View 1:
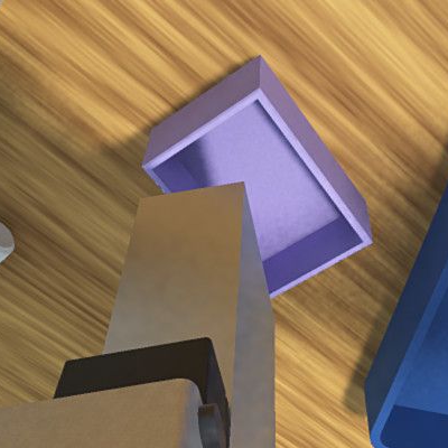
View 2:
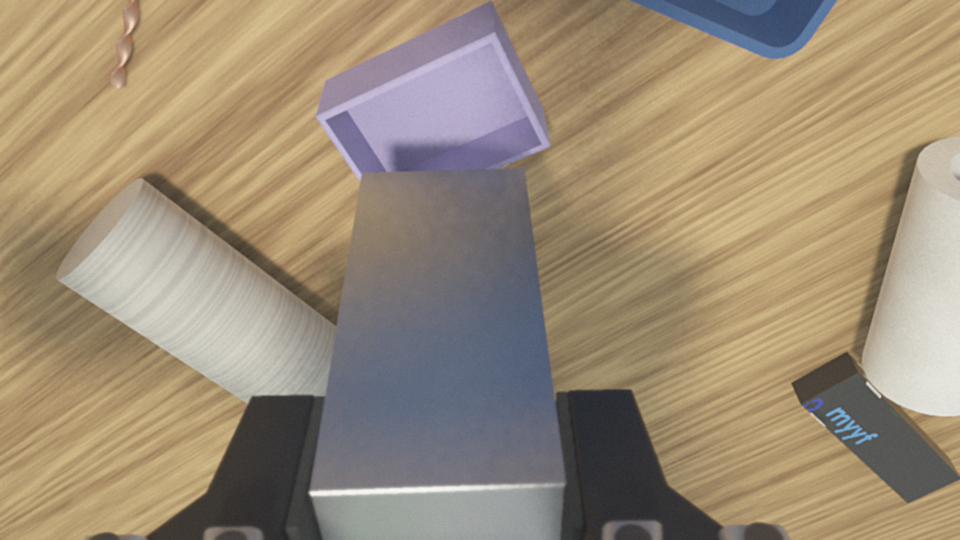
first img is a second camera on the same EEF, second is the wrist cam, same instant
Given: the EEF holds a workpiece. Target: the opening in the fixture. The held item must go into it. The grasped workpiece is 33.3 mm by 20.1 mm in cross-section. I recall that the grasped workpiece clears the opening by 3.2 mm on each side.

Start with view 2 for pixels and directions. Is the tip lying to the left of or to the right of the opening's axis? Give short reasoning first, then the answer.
Tip at (445, 210), opening at (435, 132)
Gap along the axis ≈ 15.3 mm
Pushed straight in, it lands at (446, 171)
Its miss has a component of 11.9 px right
Scale that way ≈ 4.49 px/mm
Offset = 11.9 / 4.49 = 2.7 mm
So: right

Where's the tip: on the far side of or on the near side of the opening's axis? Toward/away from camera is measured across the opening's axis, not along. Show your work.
View 2: tip at (445, 210), opening at (435, 132)
View 1: tip at (210, 261), opening at (260, 206)
Let g be the gap along the axis, d the offset away from view 2's camera, and s the offset to the right in view 2
s ≈ 2.6 mm
In view 2 it looks 16.1 mm out along the axis: 0.49 g + 0.87 d - 0.01 s = 16.1
In view 1 it looks -9.5 mm across the axis (right is positive): -0.99 d + 0.13 s = -9.5
Solving: g = 15.3 mm, d = 9.9 mm
So: far side

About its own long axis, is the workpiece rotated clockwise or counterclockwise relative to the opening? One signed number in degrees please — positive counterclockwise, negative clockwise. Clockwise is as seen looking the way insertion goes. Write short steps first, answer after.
Across its tip, its midline runs from (367, 212) to (523, 207)
Matched to the opening, that would run from (377, 238) to (517, 180)
So it's rolled about 24° clockwise
So: -24
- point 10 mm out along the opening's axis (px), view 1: (259, 231)
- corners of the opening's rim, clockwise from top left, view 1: (151, 169), (257, 98), (363, 242), (262, 298)
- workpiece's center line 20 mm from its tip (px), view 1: (204, 323)
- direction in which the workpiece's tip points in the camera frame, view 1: [0.04, -0.61, 0.79]
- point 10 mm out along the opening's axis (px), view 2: (434, 156)
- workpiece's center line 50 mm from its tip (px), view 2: (443, 382)
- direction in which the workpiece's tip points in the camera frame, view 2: [-0.03, -0.63, 0.78]
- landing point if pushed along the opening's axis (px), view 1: (215, 221)

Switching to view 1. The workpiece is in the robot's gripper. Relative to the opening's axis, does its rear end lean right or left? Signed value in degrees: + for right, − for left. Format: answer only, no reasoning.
0
